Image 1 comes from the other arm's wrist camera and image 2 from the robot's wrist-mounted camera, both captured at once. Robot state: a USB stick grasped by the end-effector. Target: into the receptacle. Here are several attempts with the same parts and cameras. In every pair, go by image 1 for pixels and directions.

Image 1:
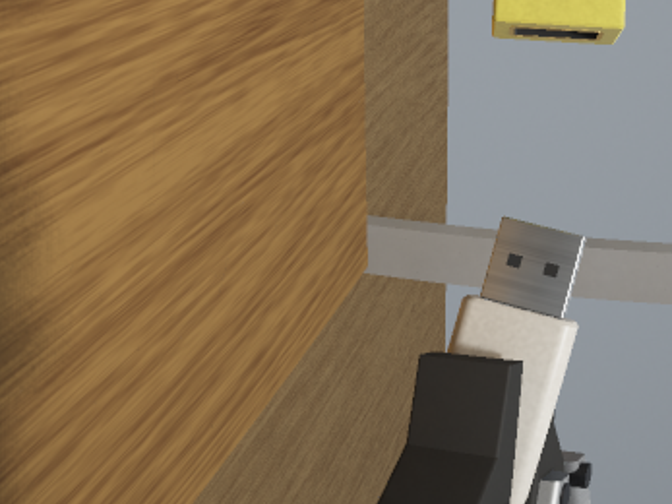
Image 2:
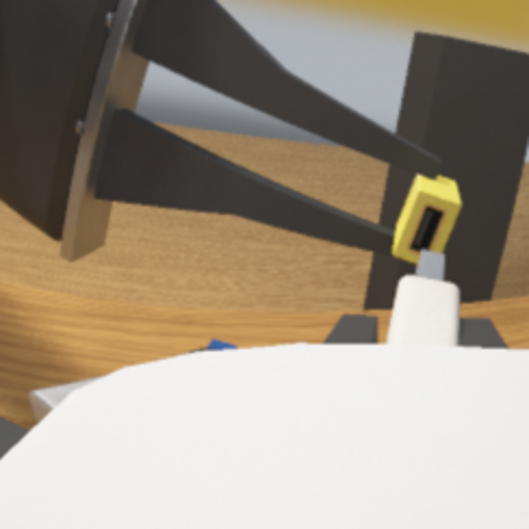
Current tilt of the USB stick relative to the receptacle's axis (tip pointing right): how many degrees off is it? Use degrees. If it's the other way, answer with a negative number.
11
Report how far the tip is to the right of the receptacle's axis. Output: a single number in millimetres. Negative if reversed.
0.0
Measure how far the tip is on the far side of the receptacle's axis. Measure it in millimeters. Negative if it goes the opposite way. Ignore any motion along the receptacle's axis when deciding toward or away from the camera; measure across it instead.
-0.1
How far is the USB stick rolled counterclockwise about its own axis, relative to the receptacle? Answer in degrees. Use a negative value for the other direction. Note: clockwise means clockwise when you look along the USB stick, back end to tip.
9

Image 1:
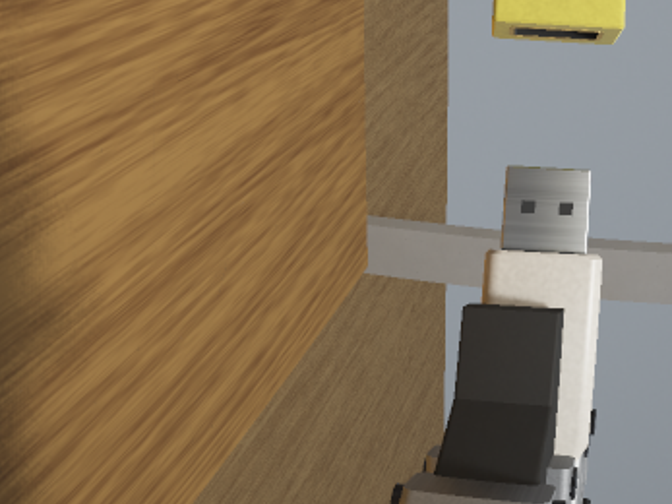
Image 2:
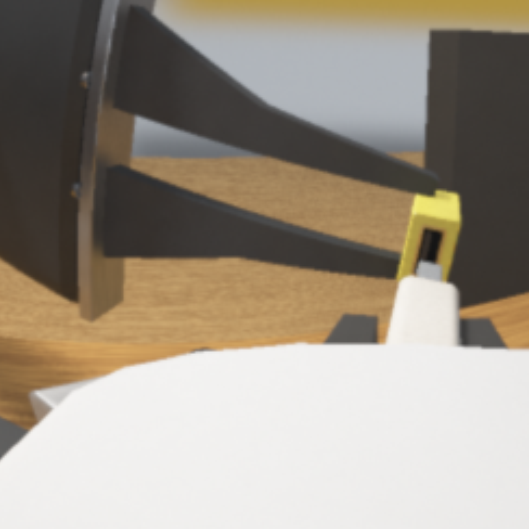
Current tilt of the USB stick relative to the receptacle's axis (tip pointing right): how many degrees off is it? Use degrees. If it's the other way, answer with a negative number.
0
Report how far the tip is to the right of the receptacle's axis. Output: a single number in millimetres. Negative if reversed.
0.0
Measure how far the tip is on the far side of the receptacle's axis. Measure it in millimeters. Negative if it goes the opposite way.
-0.1
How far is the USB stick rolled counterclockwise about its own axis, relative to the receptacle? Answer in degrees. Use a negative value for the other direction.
0

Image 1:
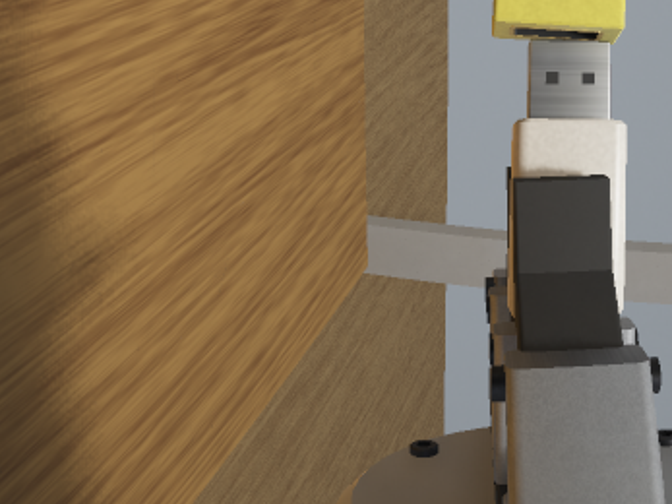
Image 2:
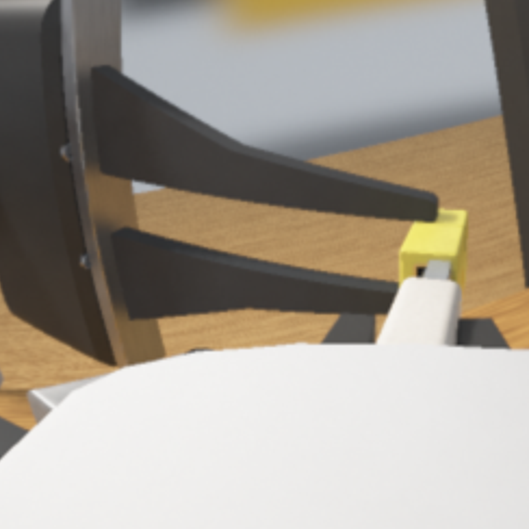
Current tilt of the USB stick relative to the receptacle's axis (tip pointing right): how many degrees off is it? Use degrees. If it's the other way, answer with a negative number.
-2
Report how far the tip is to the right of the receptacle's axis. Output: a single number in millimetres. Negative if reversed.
2.0
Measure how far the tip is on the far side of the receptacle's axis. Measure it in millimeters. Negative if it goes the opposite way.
2.5
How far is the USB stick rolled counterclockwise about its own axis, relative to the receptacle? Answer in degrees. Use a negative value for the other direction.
-1

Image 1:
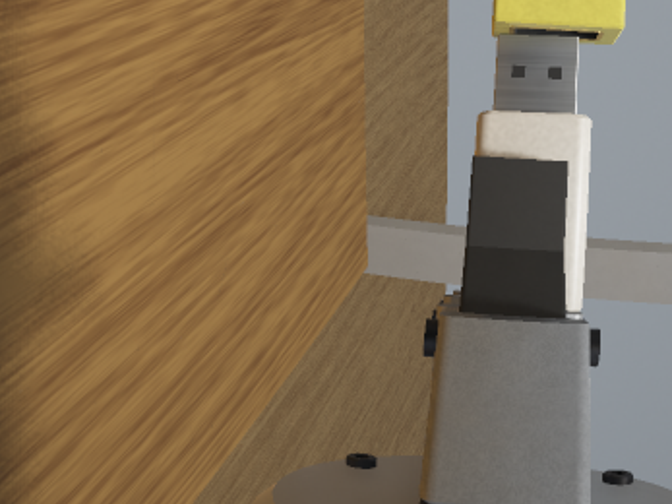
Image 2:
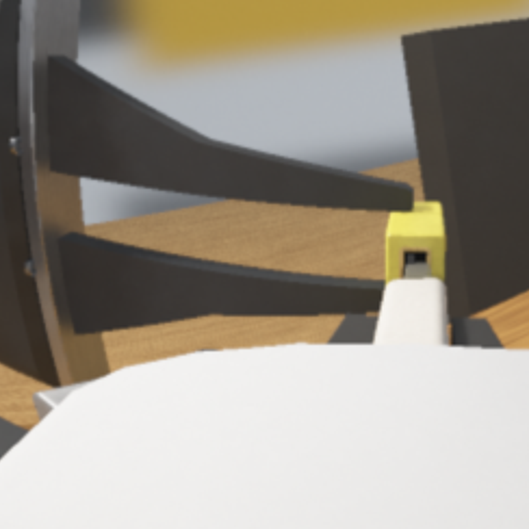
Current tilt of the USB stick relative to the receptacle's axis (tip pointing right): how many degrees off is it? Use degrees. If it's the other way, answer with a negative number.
0
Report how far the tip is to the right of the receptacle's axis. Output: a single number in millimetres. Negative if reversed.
-2.5
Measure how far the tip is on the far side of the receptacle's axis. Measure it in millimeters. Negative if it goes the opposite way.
0.9
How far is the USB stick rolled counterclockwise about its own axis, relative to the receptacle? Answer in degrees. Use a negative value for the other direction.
5

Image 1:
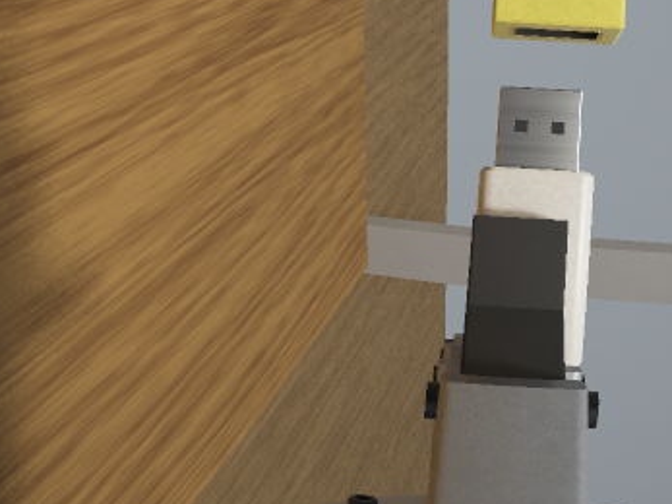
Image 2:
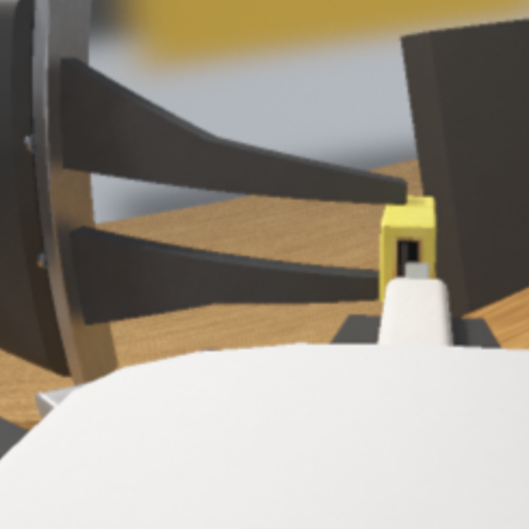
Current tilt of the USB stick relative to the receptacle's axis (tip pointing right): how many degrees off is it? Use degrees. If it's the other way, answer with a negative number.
0
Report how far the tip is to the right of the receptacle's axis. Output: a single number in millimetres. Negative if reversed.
-1.8
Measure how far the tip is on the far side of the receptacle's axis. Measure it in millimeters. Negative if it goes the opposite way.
1.9
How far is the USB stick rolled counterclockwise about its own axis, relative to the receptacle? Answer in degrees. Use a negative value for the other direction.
0

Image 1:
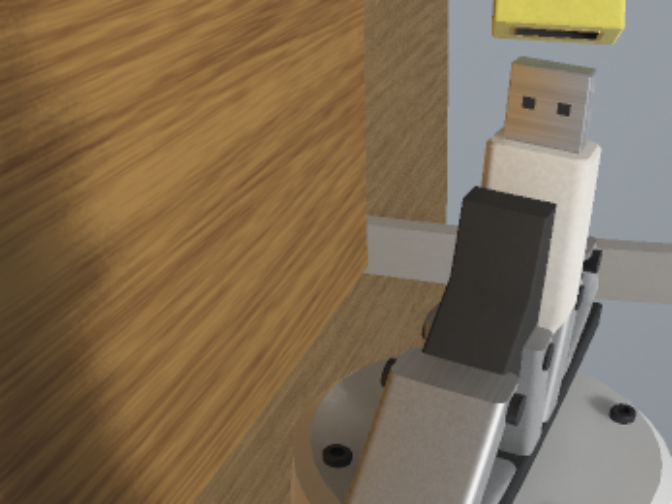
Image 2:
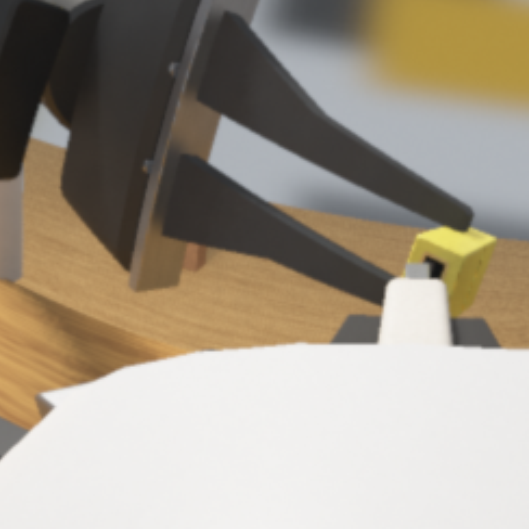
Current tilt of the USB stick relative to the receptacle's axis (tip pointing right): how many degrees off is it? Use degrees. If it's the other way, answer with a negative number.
4
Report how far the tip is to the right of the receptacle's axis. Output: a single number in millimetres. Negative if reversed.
0.1
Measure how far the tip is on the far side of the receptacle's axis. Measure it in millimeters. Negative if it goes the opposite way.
0.0
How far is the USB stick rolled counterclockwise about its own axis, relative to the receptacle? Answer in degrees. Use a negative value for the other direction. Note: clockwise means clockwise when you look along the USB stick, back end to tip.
16
